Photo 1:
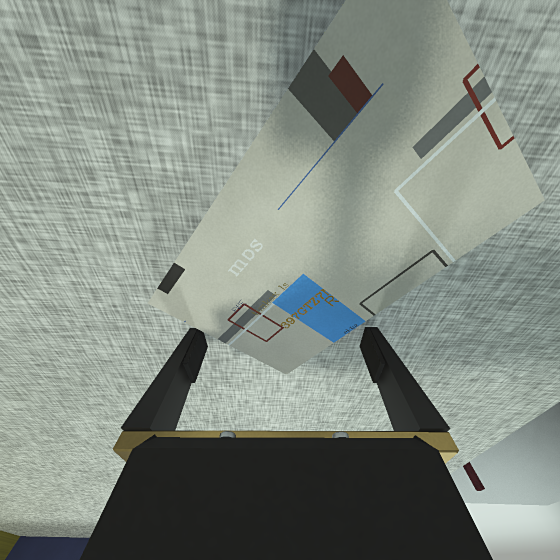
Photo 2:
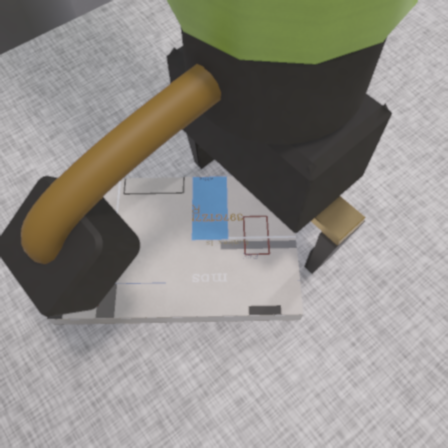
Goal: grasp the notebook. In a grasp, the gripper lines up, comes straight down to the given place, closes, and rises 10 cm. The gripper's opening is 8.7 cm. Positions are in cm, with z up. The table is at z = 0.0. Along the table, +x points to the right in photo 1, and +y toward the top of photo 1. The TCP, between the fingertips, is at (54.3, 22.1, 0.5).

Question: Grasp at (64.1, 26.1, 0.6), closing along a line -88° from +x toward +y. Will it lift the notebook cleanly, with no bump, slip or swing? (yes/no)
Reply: no
